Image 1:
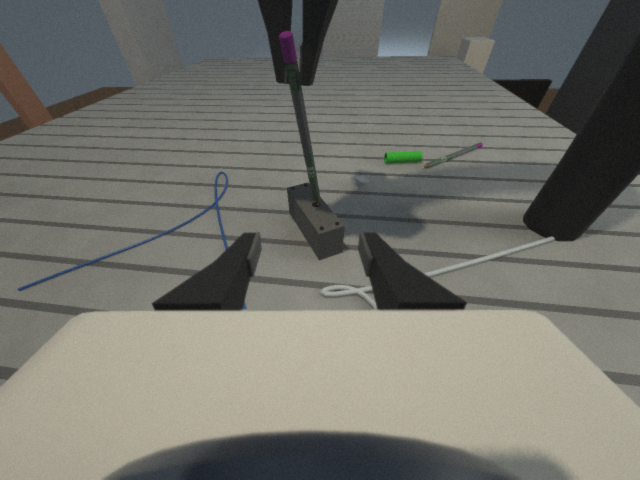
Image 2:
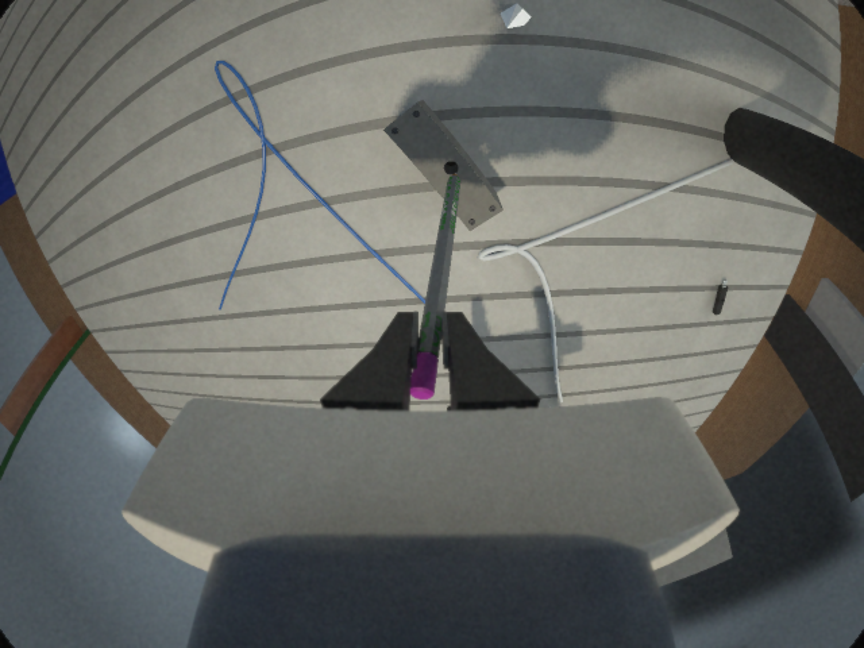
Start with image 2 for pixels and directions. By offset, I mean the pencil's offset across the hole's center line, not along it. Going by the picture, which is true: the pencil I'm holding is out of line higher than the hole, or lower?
lower

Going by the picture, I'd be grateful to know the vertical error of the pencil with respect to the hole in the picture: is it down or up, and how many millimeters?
Down, 3.0 mm

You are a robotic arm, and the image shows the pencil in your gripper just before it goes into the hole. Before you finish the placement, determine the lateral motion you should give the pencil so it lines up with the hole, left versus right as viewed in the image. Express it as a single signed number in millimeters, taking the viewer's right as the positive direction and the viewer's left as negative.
-2.7 mm

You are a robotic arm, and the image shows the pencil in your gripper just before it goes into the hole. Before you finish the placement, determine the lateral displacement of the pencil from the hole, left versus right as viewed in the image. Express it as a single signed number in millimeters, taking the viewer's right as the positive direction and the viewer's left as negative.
+2.7 mm

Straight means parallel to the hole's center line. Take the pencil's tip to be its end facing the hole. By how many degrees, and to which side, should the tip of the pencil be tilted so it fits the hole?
4° to the left

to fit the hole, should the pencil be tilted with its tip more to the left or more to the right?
left

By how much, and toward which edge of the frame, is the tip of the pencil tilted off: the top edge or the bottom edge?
12° toward the top edge

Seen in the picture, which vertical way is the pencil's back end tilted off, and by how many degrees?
Down, 12°

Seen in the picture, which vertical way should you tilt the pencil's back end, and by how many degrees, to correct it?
Up, 12°
